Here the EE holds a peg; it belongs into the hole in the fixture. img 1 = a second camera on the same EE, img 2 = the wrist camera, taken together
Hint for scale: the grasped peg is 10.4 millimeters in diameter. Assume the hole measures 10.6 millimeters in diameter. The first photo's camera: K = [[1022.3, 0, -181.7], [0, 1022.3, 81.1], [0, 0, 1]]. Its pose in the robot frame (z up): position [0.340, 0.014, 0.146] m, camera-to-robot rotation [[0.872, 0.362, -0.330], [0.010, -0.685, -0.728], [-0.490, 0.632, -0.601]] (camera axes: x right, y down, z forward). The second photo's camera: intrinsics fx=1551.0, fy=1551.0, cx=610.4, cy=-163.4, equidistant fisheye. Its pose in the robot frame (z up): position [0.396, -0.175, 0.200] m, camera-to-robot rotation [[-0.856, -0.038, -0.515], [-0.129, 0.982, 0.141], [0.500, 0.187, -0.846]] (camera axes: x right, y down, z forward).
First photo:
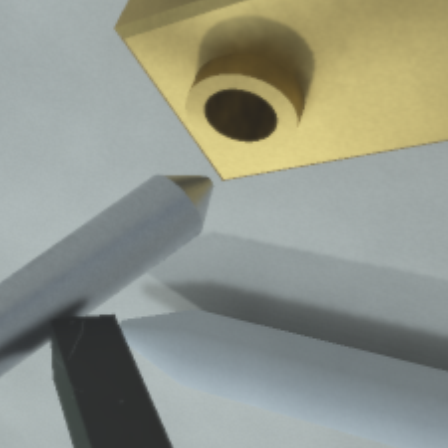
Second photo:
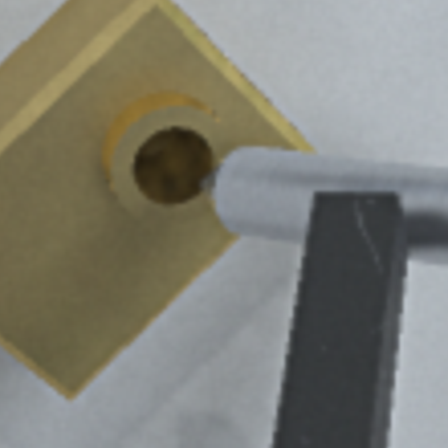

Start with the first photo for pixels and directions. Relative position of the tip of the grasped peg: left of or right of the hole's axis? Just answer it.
Left
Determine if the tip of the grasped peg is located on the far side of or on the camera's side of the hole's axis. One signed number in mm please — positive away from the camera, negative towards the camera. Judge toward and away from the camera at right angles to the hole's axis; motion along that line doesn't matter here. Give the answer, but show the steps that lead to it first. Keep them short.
The first photo: tip at (208, 181), hole at (240, 115)
The second photo: tip at (208, 185), hole at (173, 166)
Let g be the gap along the axis, d the offset away from the first photo's camera, and s the offset to the right in the first photo
s ≈ -0.9 mm
In the first photo it looks 10.6 mm out along the axis: 0.69 g + 0.72 d = 10.6
In the second photo it looks 4.1 mm out along the axis: 0.45 g - 0.76 d - 0.46 s = 4.1
Solving: g = 12.6 mm, d = 2.6 mm
Answer: 2.6
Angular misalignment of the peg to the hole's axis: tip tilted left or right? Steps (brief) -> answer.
Tip at (208, 181)
30 mm back along its center line: (46, 296)
If it were straight, that would be at (147, 342)
The difference has a component of 113.8 px left
At about 7.81 px/mm, that's 113.8 / 7.81 = 14.6 mm
Its rear end leans asin(14.6 / 30) = 29° that way, so its tip points right
Answer: Right
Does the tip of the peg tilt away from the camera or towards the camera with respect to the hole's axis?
Towards
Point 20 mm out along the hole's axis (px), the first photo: (205, 209)
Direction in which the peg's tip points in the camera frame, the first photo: [0.83, -0.52, 0.19]
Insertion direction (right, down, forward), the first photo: [0.49, -0.63, 0.60]
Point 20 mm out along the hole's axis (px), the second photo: (218, 232)
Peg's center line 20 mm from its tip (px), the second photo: (337, 203)
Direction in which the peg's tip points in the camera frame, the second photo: [-0.86, 0.04, 0.51]
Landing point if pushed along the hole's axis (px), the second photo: (180, 146)
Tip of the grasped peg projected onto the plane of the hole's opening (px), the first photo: (229, 125)
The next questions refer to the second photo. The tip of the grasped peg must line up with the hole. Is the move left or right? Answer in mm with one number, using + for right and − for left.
-1.2
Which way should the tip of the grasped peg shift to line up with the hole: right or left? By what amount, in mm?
1.2 mm left
